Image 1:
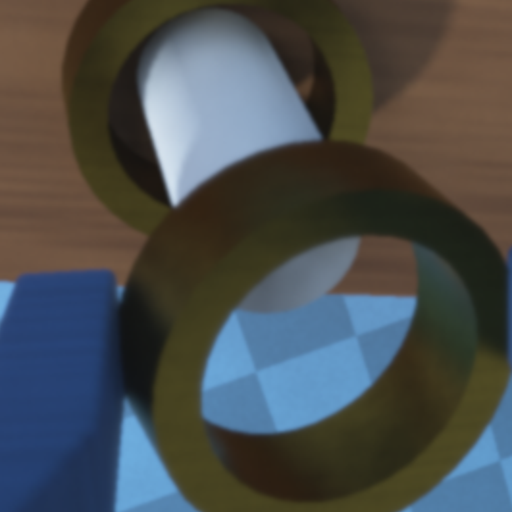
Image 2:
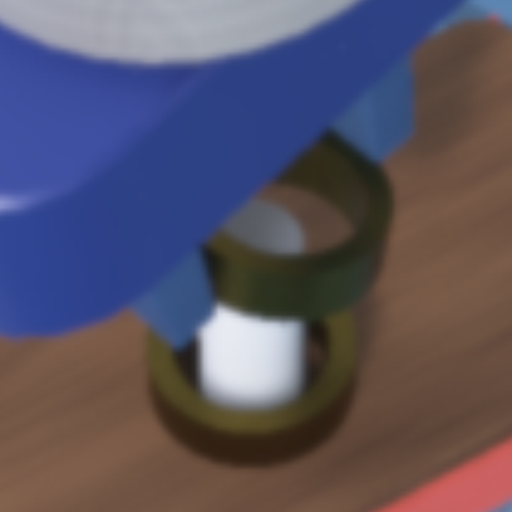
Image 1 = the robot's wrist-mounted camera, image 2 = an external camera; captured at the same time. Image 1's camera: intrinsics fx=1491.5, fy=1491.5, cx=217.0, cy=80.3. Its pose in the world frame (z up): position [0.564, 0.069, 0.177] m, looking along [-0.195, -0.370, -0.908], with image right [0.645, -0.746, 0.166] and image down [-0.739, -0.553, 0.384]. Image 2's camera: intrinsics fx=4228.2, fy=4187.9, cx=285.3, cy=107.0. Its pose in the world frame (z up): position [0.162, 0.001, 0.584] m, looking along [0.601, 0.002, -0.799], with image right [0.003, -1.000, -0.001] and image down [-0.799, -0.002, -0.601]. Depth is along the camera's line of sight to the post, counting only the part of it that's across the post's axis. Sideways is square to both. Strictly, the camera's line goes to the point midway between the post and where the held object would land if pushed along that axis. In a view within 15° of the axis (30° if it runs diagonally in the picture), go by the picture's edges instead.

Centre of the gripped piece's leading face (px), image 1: (292, 311)
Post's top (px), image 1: (275, 237)
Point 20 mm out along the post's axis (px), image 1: (326, 359)
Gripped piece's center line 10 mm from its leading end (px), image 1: (339, 367)
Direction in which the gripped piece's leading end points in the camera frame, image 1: [-0.35, -0.34, 0.87]
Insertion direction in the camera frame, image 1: [-0.17, -0.38, 0.91]
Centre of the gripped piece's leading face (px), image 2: (275, 243)
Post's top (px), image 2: (250, 241)
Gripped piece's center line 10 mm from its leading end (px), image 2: (283, 197)
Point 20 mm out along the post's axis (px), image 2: (249, 164)
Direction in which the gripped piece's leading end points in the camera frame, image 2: [-0.12, 0.71, 0.70]
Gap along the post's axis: 4.5 mm
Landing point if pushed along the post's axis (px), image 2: (275, 260)
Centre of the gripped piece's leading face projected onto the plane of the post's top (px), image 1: (281, 285)
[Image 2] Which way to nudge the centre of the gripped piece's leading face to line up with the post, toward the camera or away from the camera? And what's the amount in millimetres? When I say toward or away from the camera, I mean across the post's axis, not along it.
Away, 3.4 mm
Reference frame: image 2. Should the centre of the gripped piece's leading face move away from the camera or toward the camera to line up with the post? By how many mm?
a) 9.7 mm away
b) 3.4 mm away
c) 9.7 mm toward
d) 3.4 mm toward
b
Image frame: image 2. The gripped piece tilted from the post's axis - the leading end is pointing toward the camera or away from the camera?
Toward
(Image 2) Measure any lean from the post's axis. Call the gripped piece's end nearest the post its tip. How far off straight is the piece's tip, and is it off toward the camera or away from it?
8°, toward the camera
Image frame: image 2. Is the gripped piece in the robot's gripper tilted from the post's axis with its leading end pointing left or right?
Left
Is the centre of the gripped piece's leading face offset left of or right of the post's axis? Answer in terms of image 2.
Right
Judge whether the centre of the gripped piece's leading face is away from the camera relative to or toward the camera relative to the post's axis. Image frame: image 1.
Away
